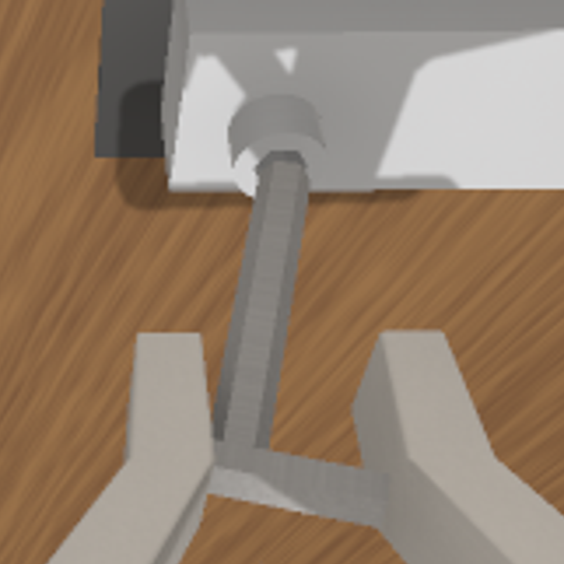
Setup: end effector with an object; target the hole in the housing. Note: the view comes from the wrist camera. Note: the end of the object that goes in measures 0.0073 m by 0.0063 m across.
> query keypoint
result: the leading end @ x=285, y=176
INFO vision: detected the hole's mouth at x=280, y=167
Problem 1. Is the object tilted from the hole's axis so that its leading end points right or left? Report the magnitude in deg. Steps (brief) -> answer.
Leading end at x=285, y=176
50 mm back along its center line: x=232, y=475
If it were straight, that would be at x=342, y=481
The difference has a component of 106.8 px left
At about 8.75 px/mm, that's 106.8 / 8.75 = 12.2 mm
Its tail end leans asin(12.2 / 50) = 14° that way, so its leading end points right
Answer: 14° right
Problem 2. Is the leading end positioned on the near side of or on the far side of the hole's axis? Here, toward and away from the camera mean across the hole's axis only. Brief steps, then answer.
Leading end at x=285, y=176, hole at x=280, y=167
Gap along the axis ≈ 2.9 mm
Pushed straight in, it lands at x=282, y=161
Its miss has a component of 5.8 px to the near side
Scale that way ≈ 4.91 px/mm
Offset = 5.8 / 4.91 = 1.2 mm
Answer: Near side
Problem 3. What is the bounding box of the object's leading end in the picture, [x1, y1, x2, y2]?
[263, 161, 306, 190]
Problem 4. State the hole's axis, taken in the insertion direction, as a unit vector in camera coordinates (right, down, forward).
[0.01, -0.80, 0.60]
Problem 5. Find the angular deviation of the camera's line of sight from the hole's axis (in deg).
46
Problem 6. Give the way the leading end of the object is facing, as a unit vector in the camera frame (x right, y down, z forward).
[0.26, -0.79, 0.56]
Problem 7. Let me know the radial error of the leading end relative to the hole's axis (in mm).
1.3
